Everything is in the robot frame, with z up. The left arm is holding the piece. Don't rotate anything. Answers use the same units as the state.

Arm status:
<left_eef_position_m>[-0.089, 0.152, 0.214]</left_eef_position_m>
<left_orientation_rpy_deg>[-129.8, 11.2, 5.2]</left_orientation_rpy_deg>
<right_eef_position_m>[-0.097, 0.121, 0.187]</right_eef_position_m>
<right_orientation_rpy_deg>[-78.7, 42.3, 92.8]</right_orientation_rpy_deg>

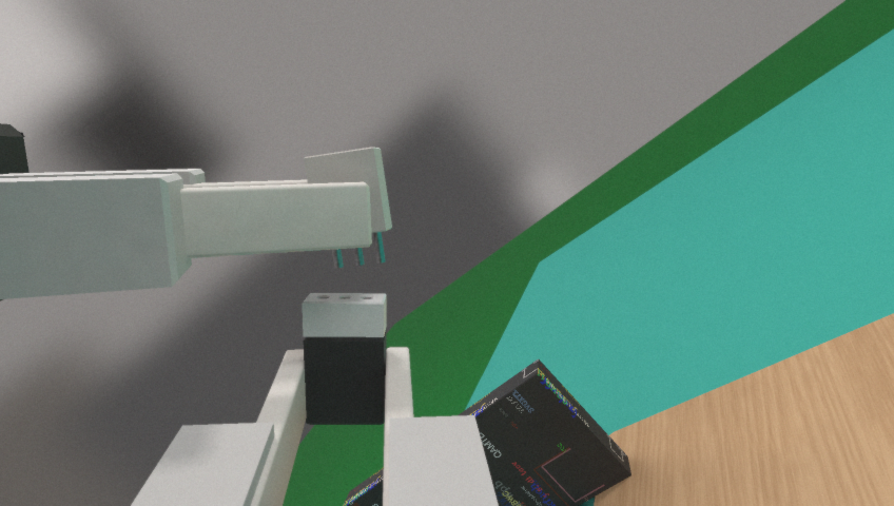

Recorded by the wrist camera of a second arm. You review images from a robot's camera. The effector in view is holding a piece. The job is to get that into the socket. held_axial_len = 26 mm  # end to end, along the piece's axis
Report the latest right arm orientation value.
[-78.7, 42.3, 92.8]
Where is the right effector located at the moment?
[-0.097, 0.121, 0.187]
